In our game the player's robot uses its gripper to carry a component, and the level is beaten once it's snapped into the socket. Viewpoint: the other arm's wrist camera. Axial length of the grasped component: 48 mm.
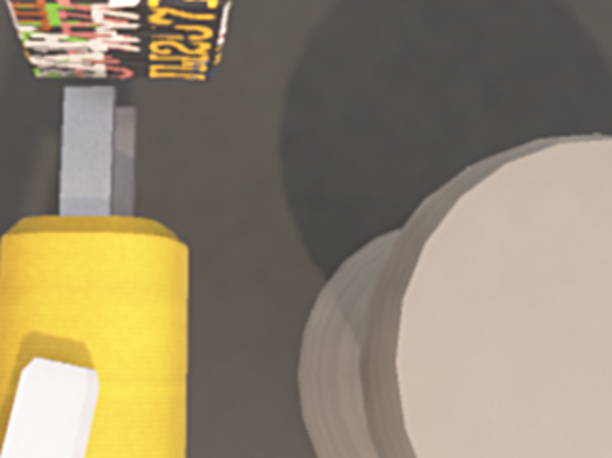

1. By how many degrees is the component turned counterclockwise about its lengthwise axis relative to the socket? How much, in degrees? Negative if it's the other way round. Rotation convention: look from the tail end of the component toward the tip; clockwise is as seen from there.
+11

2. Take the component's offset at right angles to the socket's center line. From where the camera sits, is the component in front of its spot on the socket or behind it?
behind

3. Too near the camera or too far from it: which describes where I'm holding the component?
Too far from it.

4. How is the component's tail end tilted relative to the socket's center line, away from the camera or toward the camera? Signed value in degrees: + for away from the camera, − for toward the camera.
+2

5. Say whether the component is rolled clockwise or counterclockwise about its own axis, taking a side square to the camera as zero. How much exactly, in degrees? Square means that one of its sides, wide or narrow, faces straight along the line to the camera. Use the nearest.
Counterclockwise, 14°

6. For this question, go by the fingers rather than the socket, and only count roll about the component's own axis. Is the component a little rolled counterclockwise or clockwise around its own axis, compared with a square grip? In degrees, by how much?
0°
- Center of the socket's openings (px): [150, 47]
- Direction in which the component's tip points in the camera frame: [0.02, -0.97, 0.26]
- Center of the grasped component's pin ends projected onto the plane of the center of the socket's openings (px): [103, 76]
